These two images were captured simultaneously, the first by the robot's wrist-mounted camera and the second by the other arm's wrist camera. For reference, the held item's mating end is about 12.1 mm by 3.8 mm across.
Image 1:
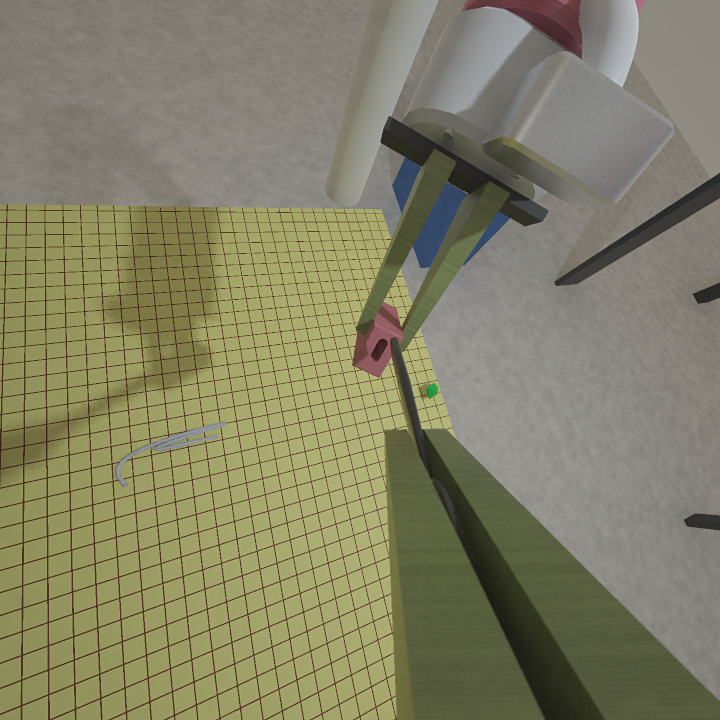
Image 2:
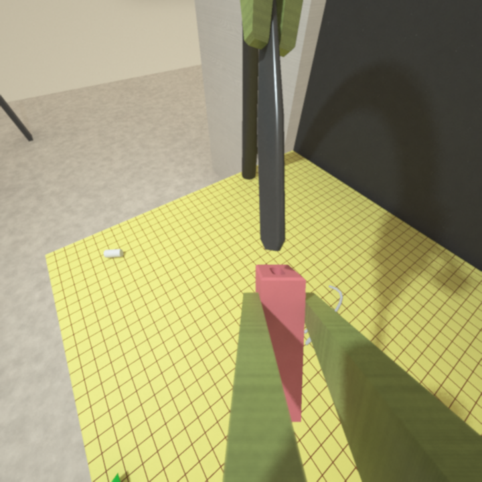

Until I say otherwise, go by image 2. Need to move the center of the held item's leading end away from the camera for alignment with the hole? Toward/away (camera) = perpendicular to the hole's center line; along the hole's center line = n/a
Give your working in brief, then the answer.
Image 2: leading end at [272, 250], hole at [277, 270]
Image 1: leading end at [394, 346], hole at [378, 350]
Let g be the gap along the axis, d the offset away from image 2's camera, and s the offset to the right in image 2
s ≈ -2.0 mm
In image 2 it looks 7.7 mm out along the axis: 0.97 g + 0.22 d = 7.7
In image 1 it looks -1.8 mm out along the axis: 0.38 g + 0.73 d - 0.57 s = -1.8
Solving: g = 10.0 mm, d = -9.3 mm
So: yes
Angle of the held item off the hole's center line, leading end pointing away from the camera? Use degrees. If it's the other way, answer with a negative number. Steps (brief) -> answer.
If it were straight, the held item would be seen about 83° from end-on
It's seen about 81° from end-on
Its back end leans 83 - 81 = 2° towards the camera, so its leading end points away from the camera
So: 2
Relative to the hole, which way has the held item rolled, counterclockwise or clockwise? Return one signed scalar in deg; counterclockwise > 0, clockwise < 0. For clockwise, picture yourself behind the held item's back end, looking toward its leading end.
34
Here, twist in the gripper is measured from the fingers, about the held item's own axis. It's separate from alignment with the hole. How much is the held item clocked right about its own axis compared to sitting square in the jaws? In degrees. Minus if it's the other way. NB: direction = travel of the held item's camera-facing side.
7
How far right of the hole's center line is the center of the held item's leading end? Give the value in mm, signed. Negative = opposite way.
-2.0
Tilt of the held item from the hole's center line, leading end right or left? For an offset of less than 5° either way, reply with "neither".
neither
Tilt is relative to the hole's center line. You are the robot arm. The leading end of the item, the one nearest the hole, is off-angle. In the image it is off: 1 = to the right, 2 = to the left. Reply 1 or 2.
1
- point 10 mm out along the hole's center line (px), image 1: [379, 357]
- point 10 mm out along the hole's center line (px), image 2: [277, 247]
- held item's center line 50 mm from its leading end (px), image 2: [269, 107]
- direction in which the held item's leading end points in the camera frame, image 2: [0.04, 0.99, 0.13]
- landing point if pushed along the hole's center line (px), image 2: [271, 276]
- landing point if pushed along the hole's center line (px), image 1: [393, 338]
